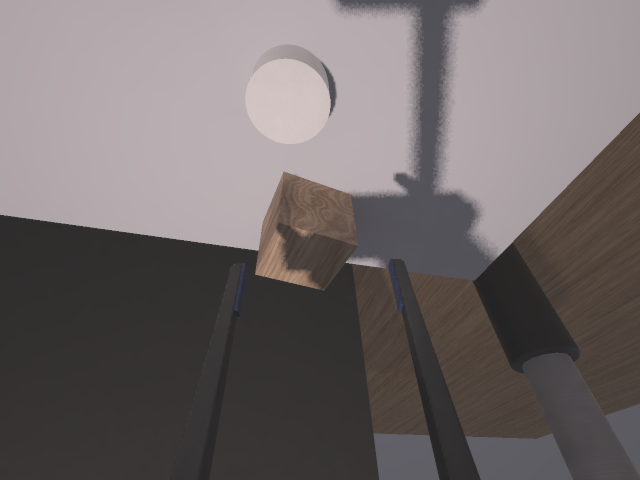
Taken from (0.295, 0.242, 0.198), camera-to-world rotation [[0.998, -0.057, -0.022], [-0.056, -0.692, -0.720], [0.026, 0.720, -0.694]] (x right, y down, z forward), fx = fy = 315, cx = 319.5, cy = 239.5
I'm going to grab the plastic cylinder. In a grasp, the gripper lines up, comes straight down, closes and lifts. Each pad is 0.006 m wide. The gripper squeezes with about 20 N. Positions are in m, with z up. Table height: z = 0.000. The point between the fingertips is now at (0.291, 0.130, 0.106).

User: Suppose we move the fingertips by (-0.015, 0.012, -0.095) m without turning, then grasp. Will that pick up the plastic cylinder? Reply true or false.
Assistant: false
